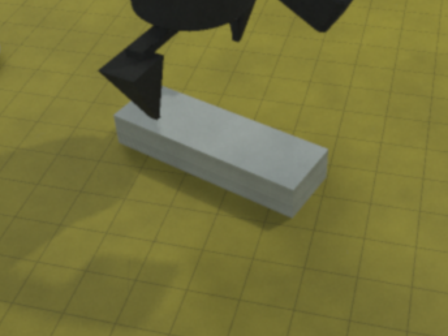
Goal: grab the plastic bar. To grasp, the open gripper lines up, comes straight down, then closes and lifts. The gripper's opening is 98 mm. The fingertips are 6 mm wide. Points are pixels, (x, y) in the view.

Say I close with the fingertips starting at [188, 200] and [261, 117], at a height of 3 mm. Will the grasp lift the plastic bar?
Yes
